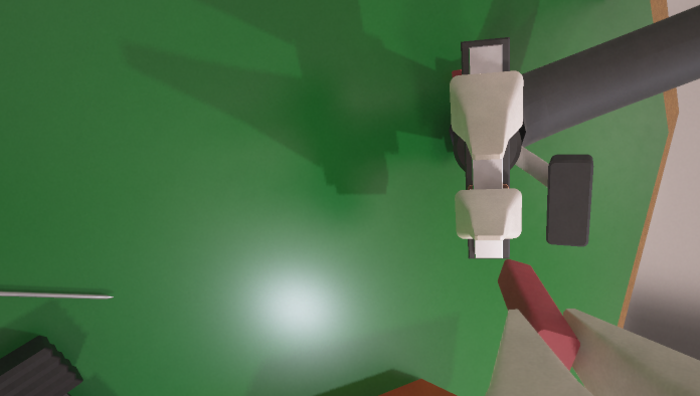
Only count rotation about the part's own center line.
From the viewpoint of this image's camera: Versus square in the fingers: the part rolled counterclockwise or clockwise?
clockwise
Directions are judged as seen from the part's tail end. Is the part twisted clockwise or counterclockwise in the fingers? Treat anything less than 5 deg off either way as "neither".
clockwise
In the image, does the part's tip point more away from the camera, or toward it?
away
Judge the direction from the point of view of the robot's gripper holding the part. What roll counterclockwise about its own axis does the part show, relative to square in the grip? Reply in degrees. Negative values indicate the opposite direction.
-16
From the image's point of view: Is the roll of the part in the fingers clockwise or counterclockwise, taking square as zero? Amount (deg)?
16 deg clockwise
